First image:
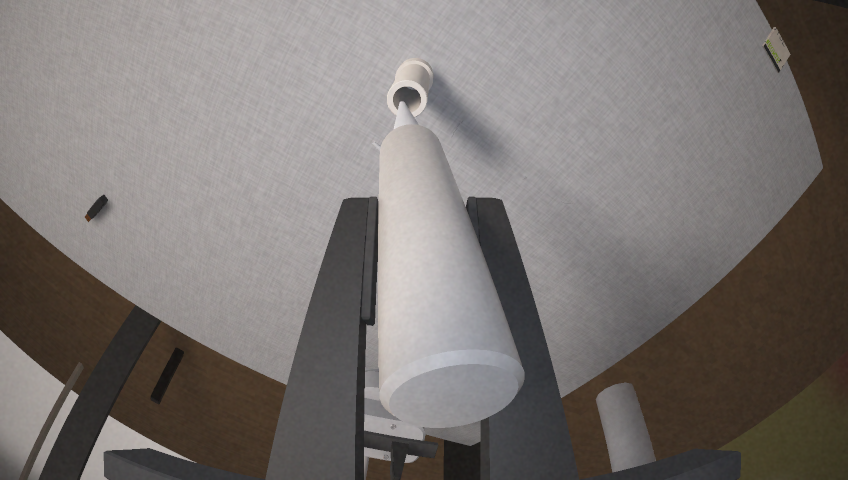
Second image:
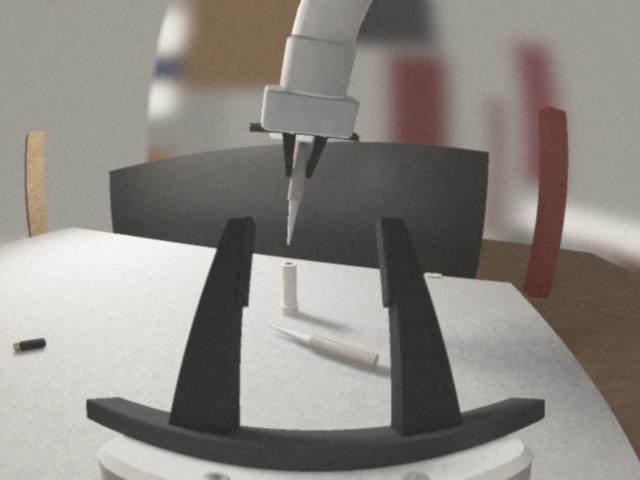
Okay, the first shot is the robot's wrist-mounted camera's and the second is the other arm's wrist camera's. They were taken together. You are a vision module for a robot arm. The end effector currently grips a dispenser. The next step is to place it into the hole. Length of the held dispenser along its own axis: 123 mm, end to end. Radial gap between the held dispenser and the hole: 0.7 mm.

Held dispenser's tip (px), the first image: (402, 104)
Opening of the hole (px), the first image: (406, 99)
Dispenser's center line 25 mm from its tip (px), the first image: (405, 122)
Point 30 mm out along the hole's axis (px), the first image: (400, 118)
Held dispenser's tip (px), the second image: (288, 244)
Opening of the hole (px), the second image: (289, 263)
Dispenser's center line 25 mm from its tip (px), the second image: (291, 224)
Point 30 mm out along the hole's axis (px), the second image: (288, 239)
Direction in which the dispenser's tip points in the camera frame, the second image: [-0.15, 0.97, 0.20]
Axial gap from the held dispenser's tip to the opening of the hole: 22 mm
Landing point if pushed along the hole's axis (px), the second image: (288, 262)
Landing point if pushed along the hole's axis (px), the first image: (406, 92)
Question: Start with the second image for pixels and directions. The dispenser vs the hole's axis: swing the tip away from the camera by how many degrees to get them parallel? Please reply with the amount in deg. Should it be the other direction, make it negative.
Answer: 1.4
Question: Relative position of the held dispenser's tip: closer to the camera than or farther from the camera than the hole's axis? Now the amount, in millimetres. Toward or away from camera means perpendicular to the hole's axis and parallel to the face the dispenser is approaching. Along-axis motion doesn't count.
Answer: 4 mm farther
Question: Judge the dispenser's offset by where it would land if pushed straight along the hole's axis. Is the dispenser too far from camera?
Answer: Yes
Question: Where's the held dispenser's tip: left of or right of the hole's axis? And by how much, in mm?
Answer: 1 mm left
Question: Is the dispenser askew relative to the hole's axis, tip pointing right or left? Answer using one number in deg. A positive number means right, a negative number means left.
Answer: -7.5
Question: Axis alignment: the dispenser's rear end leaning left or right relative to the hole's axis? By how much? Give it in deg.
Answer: 7.5° right
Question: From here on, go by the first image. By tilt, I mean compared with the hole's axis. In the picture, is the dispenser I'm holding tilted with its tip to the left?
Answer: Yes
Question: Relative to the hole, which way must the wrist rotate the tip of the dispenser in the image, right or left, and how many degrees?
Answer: Right, 7.6 degrees
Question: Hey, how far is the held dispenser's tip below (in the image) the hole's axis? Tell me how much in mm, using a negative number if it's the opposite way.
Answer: -4
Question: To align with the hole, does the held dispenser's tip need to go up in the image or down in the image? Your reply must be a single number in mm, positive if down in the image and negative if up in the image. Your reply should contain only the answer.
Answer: 4
